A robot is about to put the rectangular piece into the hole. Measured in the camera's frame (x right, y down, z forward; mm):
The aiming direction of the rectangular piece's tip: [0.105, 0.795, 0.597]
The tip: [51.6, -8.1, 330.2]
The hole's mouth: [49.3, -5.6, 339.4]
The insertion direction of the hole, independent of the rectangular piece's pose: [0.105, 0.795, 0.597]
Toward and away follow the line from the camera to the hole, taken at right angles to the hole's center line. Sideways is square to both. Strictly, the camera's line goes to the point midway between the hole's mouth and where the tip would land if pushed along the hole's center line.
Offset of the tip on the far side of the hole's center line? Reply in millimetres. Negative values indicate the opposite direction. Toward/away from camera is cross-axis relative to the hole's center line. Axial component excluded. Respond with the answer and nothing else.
-5.5

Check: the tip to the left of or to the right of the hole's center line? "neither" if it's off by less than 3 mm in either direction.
Right

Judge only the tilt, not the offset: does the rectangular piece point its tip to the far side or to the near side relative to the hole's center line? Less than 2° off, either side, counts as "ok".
ok
